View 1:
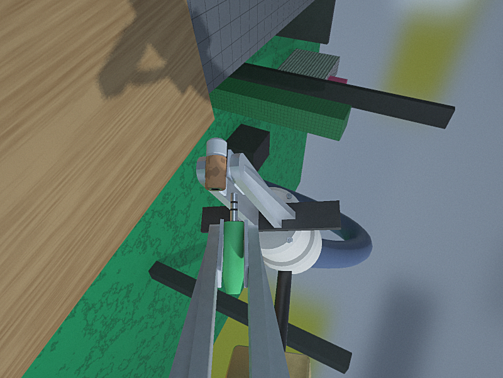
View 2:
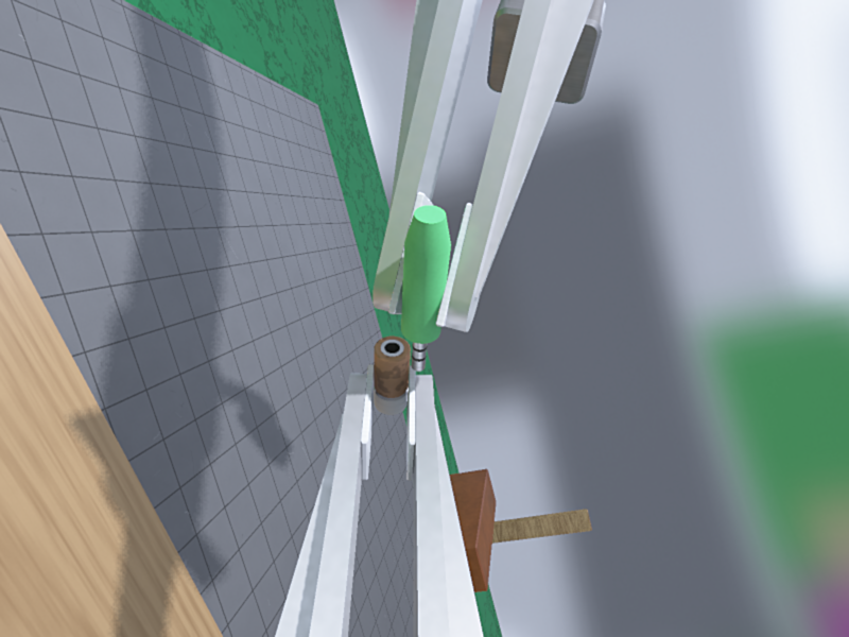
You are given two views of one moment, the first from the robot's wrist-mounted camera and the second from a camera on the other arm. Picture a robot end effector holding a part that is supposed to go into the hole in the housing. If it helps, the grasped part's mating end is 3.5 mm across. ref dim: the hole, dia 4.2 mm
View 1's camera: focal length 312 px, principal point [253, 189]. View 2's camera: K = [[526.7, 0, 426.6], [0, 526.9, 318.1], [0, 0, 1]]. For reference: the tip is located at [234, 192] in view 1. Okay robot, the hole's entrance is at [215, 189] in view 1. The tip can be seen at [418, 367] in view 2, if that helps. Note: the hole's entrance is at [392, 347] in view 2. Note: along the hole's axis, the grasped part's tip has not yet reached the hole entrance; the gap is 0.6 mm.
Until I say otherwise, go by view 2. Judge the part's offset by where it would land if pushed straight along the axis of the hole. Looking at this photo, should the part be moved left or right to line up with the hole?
It should be moved left.

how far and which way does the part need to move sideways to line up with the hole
6.9 mm left

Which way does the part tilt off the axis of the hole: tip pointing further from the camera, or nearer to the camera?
Further

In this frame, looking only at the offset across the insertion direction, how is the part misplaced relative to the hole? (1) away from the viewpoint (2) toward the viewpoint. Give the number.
2
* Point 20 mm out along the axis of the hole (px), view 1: [214, 232]
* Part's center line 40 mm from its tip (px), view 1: [233, 279]
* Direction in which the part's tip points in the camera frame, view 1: [0.00, -0.98, 0.20]
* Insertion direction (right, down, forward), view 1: [0.00, -0.97, 0.23]
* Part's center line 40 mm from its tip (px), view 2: [428, 238]
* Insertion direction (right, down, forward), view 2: [-0.06, 0.73, 0.68]
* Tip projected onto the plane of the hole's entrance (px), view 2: [417, 368]
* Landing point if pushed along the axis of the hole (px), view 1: [234, 191]

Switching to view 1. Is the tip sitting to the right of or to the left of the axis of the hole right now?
Right
